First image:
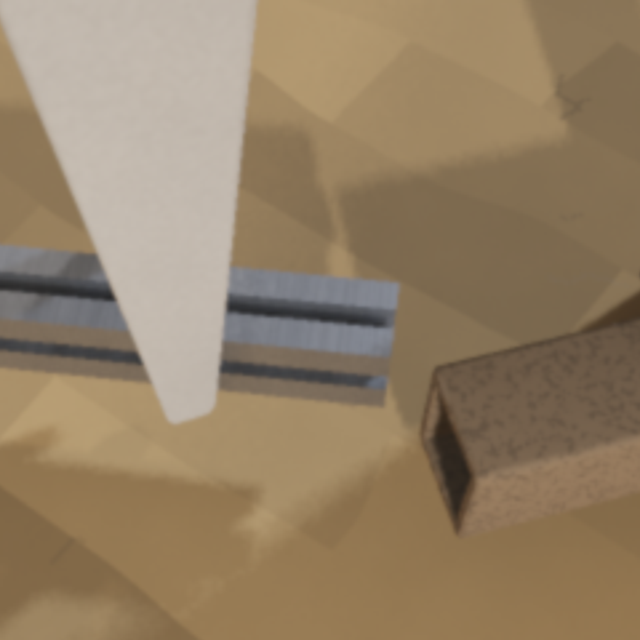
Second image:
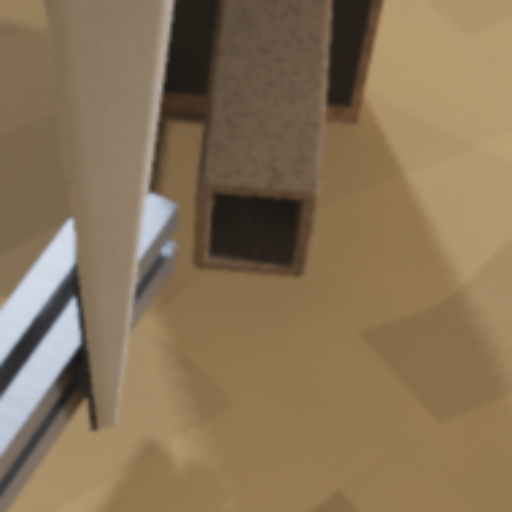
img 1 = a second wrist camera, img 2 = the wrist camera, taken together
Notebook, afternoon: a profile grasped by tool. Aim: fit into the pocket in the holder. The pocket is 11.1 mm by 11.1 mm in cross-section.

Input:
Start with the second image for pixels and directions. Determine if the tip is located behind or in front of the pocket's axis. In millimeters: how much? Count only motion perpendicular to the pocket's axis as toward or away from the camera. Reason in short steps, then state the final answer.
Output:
The second image: tip at (141, 221), pocket at (253, 232)
The first image: tip at (391, 346), pocket at (445, 456)
Let g be the gap along the axis, d the offset away from the second image's camera, and s the offset to the right in the second image
s ≈ -14.0 mm
In the second image it looks -0.4 mm out along the axis: 0.71 g + 0.7 d + 0.05 s = -0.4
In the first image it looks 3.1 mm out along the axis: 0.96 g + 0.25 d - 0.11 s = 3.1
Solving: g = 2.1 mm, d = -1.7 mm
Answer: 1.7 mm in front
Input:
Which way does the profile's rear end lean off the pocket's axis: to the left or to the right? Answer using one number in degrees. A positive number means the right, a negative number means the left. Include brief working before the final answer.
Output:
Tip at (141, 221)
30 mm back along its center line: (12, 400)
If it were straight, that would be at (112, 425)
The difference has a component of 103.7 px to the left
At about 8.86 px/mm, that's 103.7 / 8.86 = 11.7 mm
Its rear end leans asin(11.7 / 30) = 23° that way, so its tip points to the right
Answer: -23
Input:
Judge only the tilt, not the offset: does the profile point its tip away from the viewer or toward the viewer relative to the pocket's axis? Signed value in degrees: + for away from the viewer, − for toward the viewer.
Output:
-2
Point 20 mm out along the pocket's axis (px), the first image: (273, 499)
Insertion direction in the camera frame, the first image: [0.96, -0.25, 0.10]
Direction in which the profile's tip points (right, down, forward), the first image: [0.99, 0.11, -0.06]
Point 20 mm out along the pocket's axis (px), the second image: (241, 362)
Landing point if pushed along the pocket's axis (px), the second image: (143, 208)
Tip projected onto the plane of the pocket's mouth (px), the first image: (409, 342)
